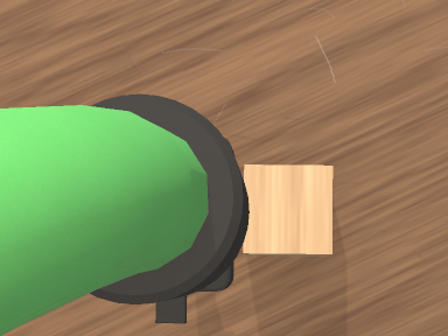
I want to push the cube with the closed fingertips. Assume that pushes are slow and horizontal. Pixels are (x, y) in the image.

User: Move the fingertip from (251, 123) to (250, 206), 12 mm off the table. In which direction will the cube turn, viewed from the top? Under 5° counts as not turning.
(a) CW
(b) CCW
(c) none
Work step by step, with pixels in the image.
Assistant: In the image, it goes mostly down.
The center of mass is at (287, 212).
The push's line passes left of the center of mass.
Pushing down, left of the center of mass, turns it counterclockwise.
Answer: b
